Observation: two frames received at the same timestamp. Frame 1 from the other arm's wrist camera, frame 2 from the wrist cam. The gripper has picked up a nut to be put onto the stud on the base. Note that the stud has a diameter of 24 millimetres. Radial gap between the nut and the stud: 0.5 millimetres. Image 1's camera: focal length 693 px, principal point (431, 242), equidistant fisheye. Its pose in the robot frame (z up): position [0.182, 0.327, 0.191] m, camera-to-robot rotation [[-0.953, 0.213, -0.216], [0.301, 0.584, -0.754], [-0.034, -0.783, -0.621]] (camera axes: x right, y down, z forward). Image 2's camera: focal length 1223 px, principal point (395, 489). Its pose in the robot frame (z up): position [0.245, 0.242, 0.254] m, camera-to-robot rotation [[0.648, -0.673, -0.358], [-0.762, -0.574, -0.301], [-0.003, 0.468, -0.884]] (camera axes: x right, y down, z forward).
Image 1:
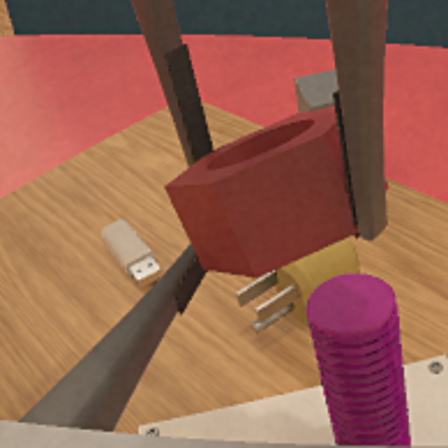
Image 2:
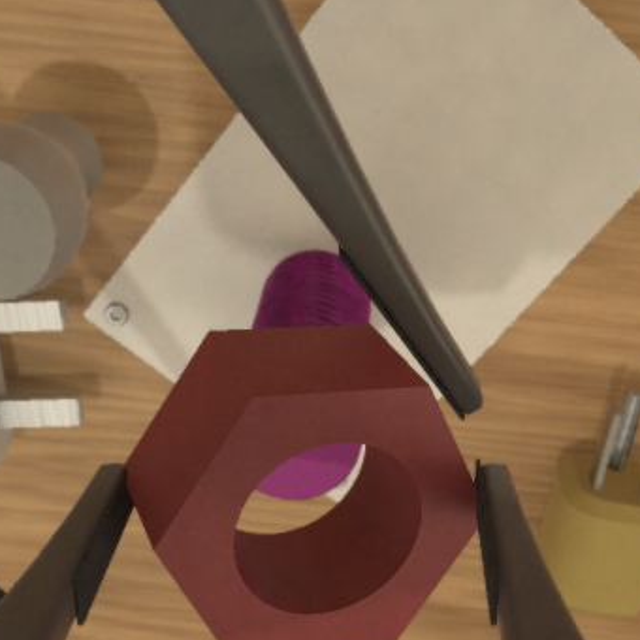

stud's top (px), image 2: (291, 440)
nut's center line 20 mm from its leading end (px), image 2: (329, 529)
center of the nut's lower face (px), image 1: (296, 229)

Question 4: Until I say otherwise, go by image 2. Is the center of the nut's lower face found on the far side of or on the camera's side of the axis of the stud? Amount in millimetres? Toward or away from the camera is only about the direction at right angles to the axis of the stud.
camera's side, 12 mm

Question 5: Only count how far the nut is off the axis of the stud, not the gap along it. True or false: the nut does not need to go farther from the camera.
False
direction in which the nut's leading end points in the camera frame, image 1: [0.32, 0.87, 0.38]

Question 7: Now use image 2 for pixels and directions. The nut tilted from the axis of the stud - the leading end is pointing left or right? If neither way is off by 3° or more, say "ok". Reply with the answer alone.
left
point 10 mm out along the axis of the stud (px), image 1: (346, 271)
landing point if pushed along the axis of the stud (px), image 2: (297, 371)
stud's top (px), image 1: (350, 301)
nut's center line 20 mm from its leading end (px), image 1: (260, 145)
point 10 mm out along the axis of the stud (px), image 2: (286, 467)
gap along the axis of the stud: 31 mm
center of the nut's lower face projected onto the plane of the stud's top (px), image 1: (316, 328)
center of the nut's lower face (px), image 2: (281, 456)

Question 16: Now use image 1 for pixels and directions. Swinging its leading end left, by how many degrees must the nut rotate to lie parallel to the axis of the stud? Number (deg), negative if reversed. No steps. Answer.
13
